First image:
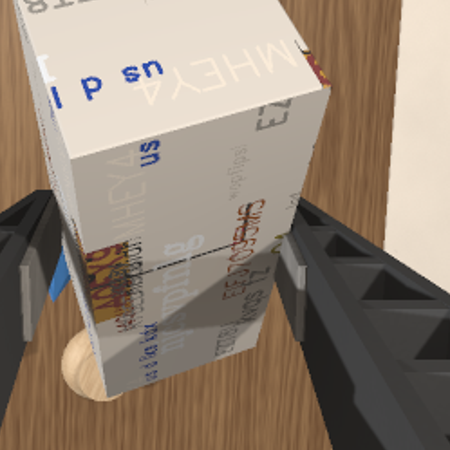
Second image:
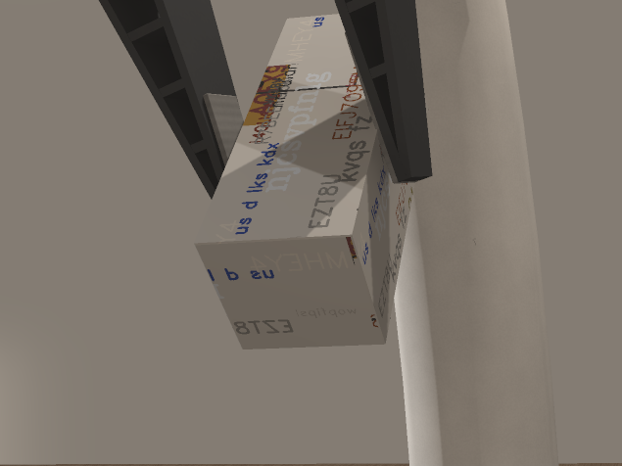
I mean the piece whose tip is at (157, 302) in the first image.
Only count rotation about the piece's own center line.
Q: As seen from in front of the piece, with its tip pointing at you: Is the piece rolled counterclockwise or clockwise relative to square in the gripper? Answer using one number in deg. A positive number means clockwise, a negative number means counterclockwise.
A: +19
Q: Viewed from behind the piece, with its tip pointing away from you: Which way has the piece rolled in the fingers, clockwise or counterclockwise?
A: Counterclockwise
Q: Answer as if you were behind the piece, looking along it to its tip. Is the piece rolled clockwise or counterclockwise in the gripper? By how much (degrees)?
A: Counterclockwise, 19°
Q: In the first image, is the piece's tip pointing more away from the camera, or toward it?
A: Away
